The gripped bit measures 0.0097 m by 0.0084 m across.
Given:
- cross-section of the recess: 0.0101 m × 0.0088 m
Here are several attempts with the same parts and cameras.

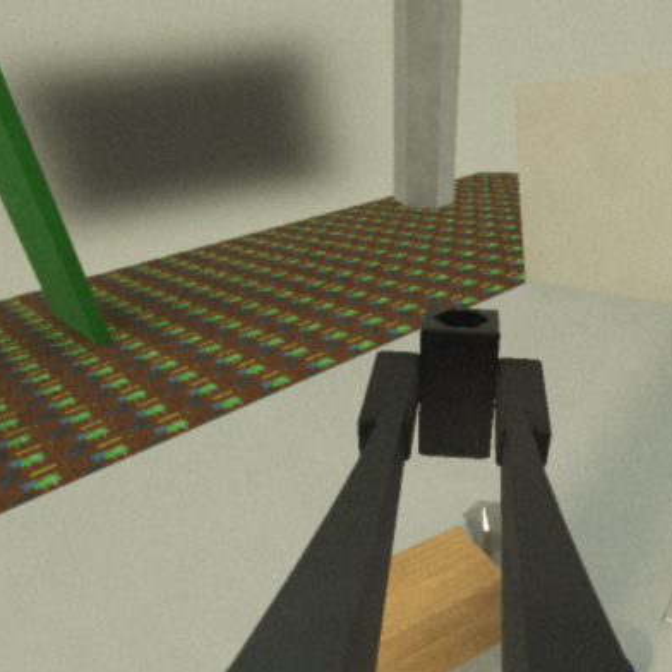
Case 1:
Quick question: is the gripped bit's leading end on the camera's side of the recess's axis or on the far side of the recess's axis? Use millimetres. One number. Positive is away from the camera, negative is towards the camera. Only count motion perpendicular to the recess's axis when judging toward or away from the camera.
0
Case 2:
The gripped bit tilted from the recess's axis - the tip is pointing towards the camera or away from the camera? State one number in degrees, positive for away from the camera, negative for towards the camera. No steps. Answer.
0
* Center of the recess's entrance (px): (461, 318)

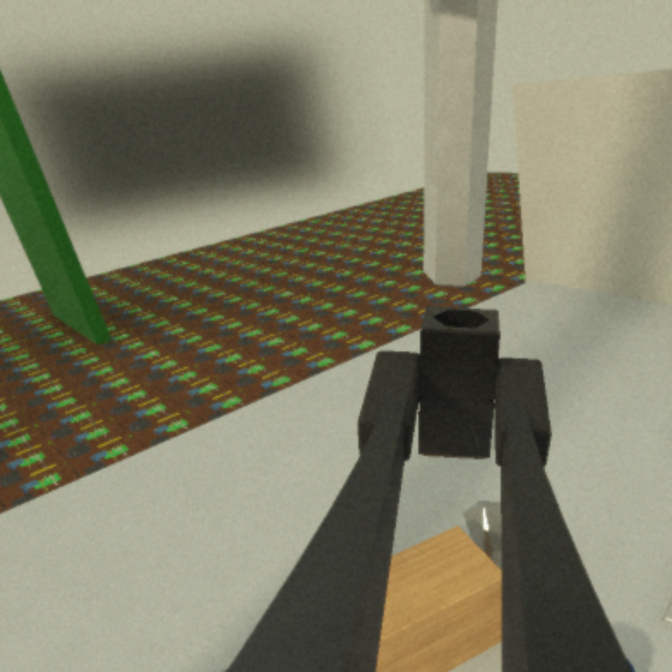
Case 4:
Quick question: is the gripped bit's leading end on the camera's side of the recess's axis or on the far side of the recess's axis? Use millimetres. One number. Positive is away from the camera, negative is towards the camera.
-1
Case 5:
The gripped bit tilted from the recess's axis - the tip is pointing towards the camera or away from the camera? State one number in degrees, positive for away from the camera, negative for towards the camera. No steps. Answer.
9
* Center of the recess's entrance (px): (461, 318)

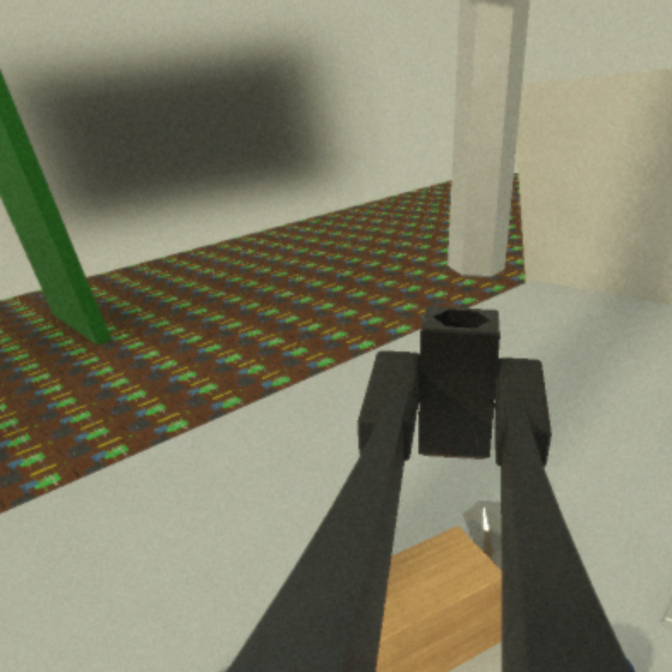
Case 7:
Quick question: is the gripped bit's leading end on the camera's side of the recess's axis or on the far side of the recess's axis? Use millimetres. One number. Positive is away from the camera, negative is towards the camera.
1
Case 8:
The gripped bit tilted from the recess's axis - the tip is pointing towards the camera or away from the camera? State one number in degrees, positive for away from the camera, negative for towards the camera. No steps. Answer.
4
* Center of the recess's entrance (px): (461, 318)
